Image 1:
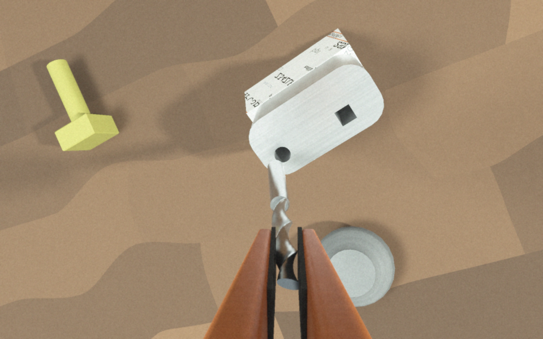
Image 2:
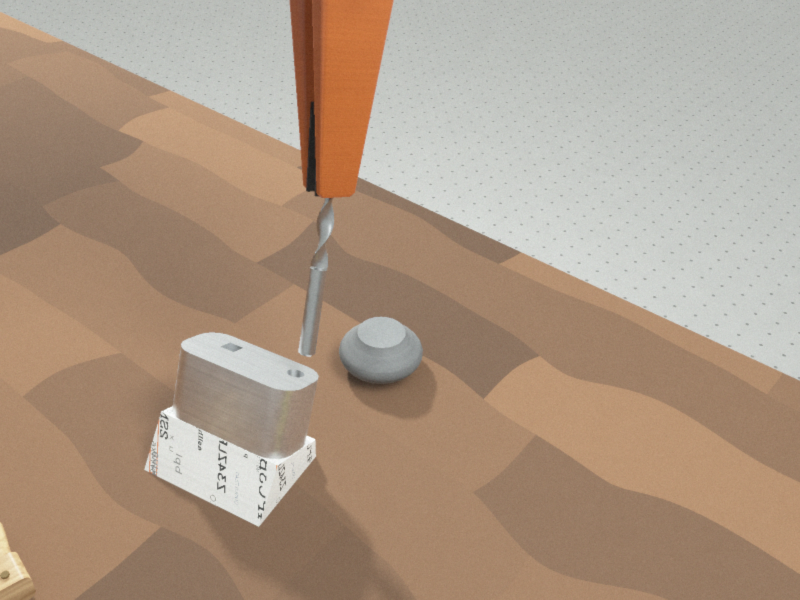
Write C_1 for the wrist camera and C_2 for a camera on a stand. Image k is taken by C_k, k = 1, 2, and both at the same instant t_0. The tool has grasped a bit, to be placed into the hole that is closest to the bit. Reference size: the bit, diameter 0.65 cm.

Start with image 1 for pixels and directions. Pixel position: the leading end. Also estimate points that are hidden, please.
[275, 167]
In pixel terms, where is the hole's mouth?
[282, 154]
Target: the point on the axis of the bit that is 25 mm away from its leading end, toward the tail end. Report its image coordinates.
[278, 193]
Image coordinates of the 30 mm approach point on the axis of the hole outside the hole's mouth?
[279, 183]
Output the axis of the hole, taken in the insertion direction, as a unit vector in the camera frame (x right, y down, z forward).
[0.05, -0.37, 0.93]
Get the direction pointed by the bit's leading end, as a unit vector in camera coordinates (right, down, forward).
[-0.04, -0.37, 0.93]
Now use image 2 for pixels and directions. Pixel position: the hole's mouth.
[295, 373]
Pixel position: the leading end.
[306, 354]
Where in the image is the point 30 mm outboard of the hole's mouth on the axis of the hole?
[308, 301]
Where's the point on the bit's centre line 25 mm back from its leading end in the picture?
[315, 291]
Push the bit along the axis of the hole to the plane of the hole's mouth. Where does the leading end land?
[302, 375]
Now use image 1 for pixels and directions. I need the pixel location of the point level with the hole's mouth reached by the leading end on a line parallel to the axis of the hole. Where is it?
[276, 158]
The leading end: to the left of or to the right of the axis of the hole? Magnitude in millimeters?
2 mm left
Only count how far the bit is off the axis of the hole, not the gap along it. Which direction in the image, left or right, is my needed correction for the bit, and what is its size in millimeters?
Right, 2 mm
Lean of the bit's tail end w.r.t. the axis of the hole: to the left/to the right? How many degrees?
5.1° right
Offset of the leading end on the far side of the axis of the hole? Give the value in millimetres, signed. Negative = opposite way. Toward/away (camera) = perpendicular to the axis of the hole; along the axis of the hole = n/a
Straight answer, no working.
2
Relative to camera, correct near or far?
Near
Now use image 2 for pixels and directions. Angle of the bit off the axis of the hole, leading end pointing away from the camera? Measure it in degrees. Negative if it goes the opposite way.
-4.5
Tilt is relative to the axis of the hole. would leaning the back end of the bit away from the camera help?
no
